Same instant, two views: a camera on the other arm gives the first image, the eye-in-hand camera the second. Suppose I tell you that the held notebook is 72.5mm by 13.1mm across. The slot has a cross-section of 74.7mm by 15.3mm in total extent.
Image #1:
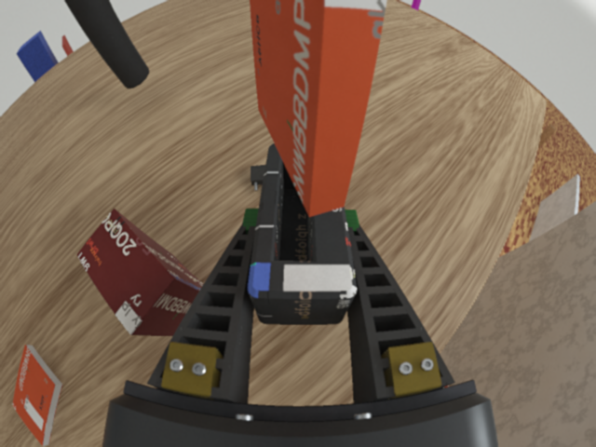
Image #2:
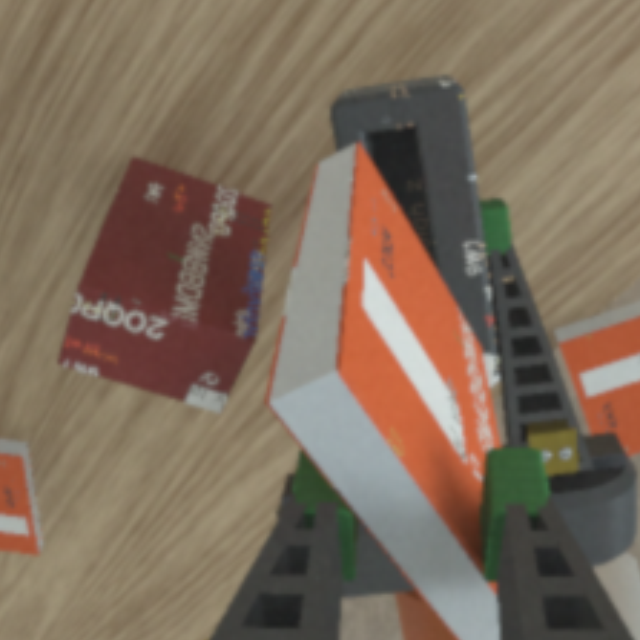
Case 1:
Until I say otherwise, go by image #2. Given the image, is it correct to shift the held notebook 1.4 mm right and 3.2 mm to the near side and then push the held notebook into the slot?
No. That move goes the wrong way. Swing the held notebook's rear end 7.4 deg to the near side, pivoting on its tip. Turn it 20.1 deg clockwise, as seen from its rear end. Move the held notebook 1.4 mm right and 3.2 mm to the far side. Then guide it straight in.
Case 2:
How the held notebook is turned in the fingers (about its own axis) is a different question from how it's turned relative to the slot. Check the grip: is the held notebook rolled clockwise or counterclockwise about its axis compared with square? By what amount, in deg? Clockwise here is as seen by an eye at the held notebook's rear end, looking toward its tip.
28.7 deg counterclockwise
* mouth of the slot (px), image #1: (294, 193)
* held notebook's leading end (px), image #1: (292, 149)
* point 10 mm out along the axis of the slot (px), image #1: (294, 177)
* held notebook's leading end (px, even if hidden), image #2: (403, 259)
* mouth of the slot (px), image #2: (408, 247)
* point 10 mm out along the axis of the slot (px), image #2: (408, 257)
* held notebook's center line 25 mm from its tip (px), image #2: (406, 301)
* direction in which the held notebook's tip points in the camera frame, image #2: [-0.01, -0.64, 0.77]
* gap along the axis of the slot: 22.7 mm
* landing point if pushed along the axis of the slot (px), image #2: (403, 237)
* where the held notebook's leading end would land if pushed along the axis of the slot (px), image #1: (292, 188)
